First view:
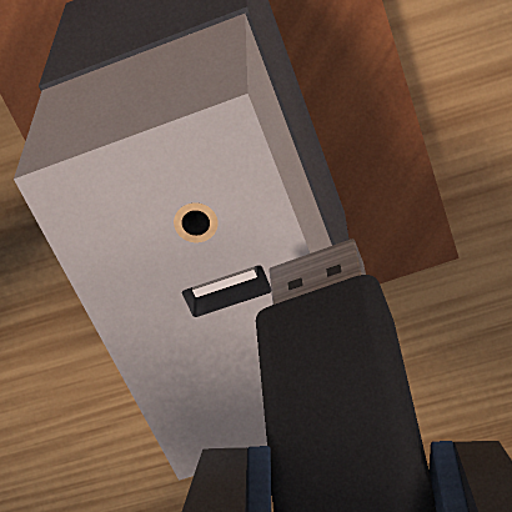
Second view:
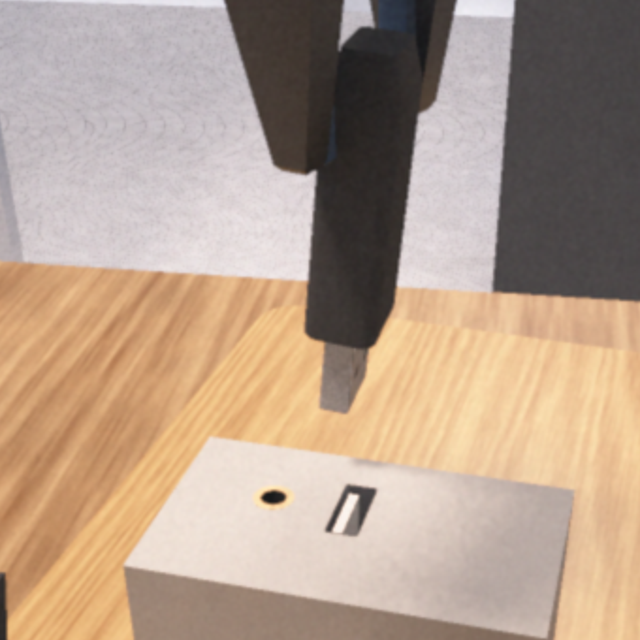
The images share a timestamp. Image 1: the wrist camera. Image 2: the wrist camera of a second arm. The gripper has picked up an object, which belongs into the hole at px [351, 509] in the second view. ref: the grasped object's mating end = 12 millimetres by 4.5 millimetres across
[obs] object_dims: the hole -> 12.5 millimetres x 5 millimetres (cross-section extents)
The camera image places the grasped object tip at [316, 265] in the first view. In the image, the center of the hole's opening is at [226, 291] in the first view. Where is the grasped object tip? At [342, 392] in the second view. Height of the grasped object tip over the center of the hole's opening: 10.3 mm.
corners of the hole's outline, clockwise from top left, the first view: [180, 291], [261, 264], [272, 292], [193, 318]
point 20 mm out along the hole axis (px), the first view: [226, 370]
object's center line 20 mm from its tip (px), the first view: [331, 360]
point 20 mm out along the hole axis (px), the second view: [352, 389]
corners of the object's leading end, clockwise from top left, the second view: [338, 371], [366, 376], [347, 415], [317, 409]
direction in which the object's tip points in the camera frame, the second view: [-0.09, 0.80, 0.59]
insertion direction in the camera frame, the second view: [0.00, 0.81, 0.58]
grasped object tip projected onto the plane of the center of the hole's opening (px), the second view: [342, 450]
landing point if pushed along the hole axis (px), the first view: [311, 228]
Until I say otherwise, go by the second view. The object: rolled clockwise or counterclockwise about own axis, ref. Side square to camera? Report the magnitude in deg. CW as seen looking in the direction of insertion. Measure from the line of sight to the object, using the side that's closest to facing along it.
11° clockwise
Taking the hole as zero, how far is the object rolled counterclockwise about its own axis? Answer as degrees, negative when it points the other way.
1
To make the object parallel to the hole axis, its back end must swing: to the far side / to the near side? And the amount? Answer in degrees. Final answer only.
1° to the far side
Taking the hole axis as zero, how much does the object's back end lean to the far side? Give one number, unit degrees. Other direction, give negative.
-1
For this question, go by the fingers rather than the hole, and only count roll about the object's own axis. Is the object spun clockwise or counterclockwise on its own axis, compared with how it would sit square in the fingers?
counterclockwise
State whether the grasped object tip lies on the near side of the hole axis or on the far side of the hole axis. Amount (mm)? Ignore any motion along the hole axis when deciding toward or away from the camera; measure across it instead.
15.7 mm to the far side
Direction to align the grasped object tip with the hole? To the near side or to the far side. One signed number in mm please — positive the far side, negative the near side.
-15.7
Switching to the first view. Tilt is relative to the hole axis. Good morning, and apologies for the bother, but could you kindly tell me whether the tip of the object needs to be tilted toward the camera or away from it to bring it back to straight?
Away
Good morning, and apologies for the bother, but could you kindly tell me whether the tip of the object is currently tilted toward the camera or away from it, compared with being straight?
Toward
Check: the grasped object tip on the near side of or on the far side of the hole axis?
near side
